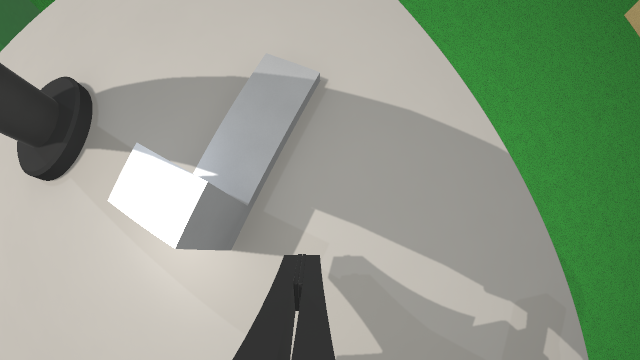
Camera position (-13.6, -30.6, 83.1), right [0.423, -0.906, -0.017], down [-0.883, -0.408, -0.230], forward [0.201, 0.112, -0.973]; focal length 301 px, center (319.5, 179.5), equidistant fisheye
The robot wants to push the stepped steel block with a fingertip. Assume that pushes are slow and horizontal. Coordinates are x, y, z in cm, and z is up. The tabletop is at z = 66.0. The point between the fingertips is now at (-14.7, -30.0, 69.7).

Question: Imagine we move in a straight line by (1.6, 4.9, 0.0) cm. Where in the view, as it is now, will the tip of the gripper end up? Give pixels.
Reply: (224, 188)

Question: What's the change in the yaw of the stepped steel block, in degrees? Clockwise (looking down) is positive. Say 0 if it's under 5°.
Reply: 0
